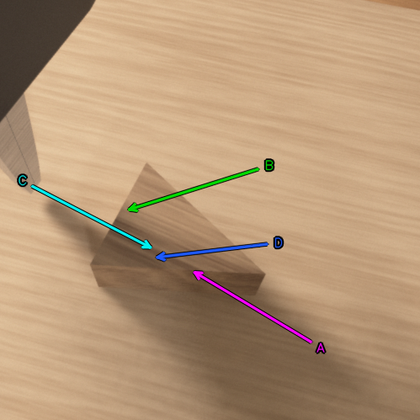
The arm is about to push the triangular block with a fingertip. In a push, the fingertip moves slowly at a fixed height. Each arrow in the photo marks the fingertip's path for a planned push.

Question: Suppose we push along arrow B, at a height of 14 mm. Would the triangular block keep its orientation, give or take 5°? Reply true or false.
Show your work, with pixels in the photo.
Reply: The push goes from (257, 169) to (129, 209).
In the photo, it goes mostly left.
The center of mass is at (166, 244).
The push's line passes above the center of mass.
Pushing left, above the center of mass, turns it counterclockwise.
Answer: false
